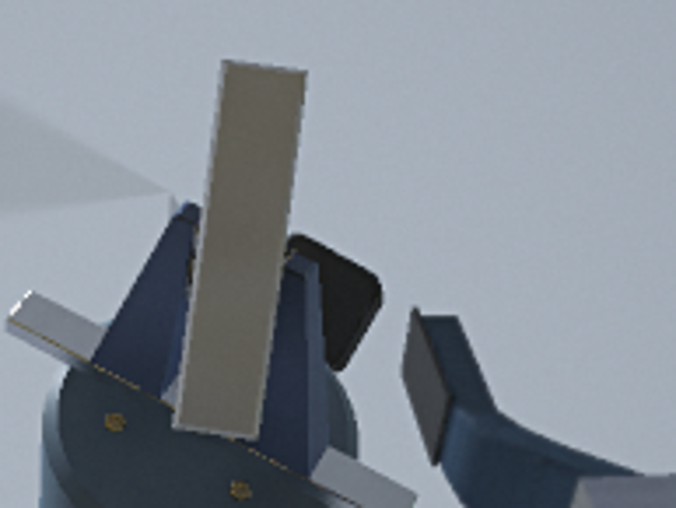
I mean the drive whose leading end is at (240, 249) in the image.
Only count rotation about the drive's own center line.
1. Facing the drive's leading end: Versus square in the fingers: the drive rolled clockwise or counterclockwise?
Counterclockwise
